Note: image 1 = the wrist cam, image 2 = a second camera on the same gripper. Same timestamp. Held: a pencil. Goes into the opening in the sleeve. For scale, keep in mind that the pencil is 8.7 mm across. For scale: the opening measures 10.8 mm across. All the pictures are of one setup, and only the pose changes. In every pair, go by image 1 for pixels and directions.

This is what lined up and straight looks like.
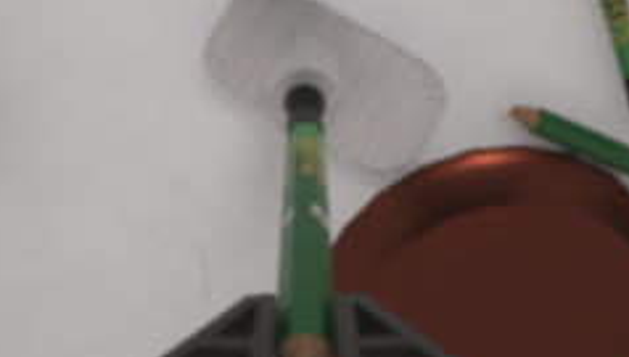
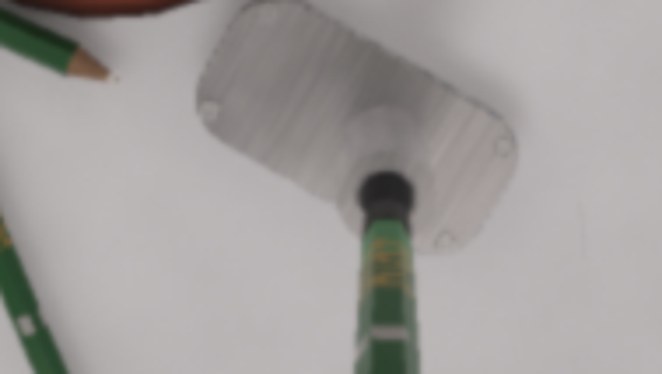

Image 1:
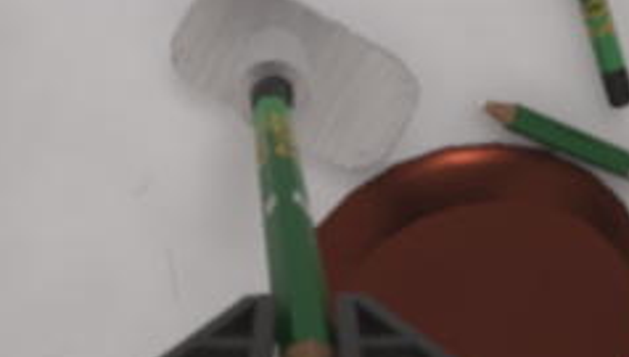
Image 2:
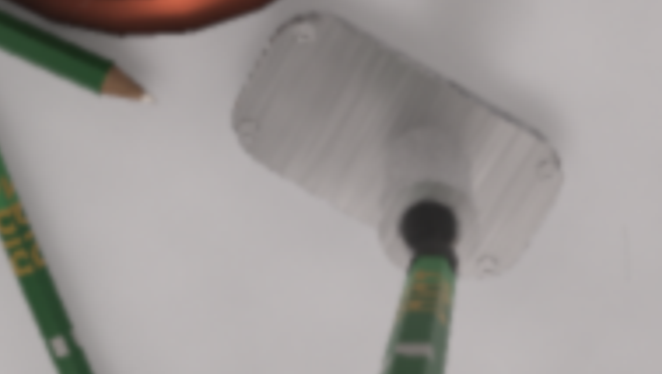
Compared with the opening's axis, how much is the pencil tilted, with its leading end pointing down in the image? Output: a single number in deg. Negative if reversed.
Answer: -5

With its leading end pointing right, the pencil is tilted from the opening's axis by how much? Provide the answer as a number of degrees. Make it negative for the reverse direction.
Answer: -3

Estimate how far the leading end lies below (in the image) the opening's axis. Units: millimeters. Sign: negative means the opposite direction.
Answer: -3.2

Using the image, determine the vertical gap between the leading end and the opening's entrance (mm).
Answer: 8.9 mm

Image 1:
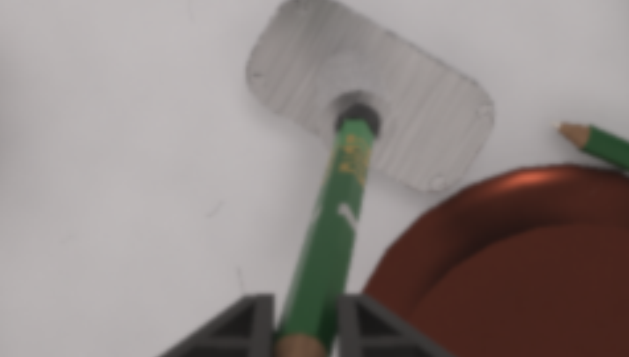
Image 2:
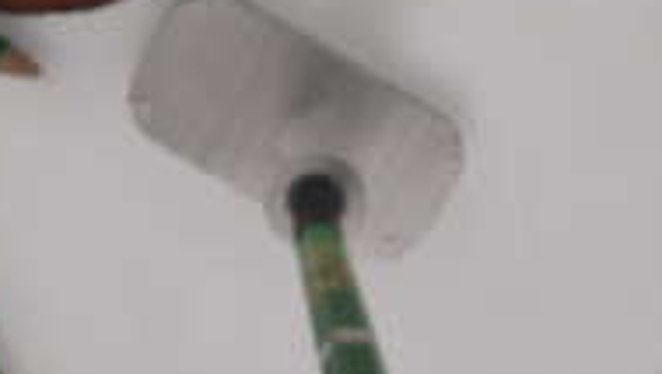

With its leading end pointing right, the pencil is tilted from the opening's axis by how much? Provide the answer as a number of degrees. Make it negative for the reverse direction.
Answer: +7

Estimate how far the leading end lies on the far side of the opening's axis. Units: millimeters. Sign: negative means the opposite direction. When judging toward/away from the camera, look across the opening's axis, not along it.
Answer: -3.2

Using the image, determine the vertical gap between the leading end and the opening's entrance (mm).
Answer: 4.3 mm

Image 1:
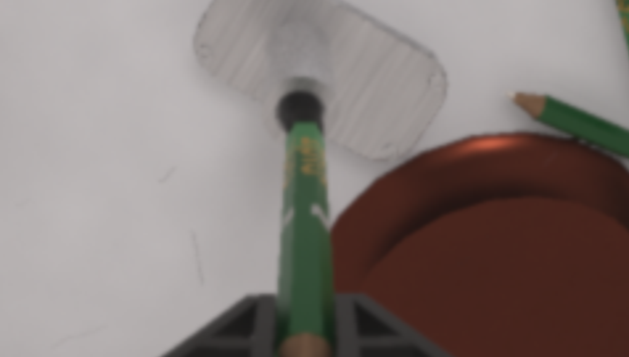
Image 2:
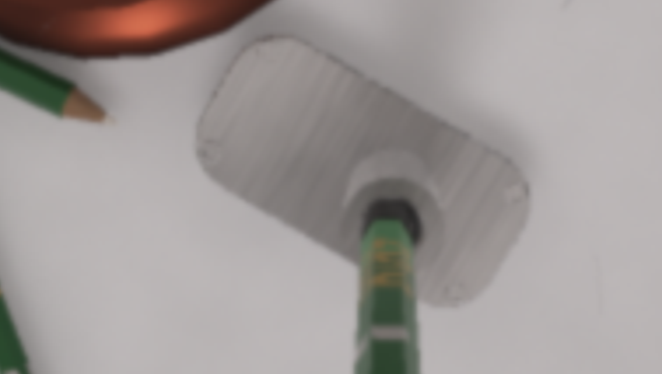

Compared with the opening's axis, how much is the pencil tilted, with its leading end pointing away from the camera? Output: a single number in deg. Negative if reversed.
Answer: +6

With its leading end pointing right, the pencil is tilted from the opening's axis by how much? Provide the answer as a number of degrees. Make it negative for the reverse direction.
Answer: 0

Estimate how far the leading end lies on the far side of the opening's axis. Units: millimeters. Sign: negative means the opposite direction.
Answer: +1.7

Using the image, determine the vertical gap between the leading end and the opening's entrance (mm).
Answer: 1.9 mm

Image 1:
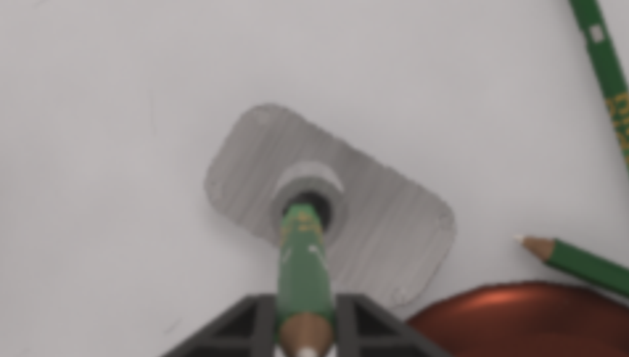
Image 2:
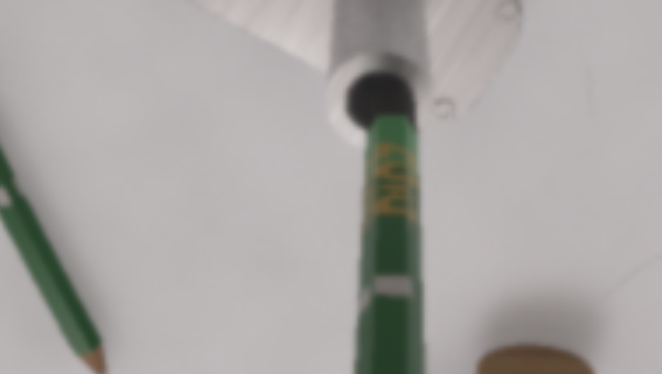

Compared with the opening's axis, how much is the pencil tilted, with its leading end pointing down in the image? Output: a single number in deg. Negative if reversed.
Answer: -1

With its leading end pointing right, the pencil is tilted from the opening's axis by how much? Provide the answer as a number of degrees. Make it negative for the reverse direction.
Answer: -1

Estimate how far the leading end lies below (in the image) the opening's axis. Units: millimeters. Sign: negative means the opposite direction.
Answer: -0.5

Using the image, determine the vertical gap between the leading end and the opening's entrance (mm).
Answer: 0.2 mm

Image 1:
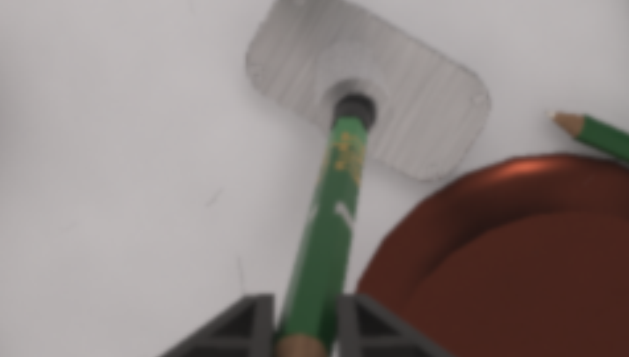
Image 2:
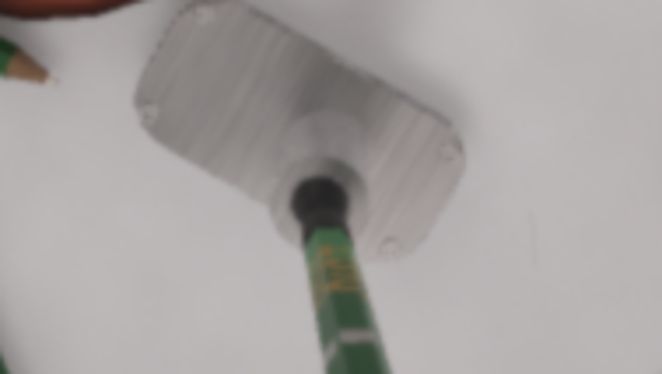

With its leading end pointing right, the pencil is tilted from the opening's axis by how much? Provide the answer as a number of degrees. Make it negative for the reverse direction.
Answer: +6

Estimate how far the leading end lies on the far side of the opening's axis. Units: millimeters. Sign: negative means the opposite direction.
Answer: -2.2

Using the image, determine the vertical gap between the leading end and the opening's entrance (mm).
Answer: 9.3 mm
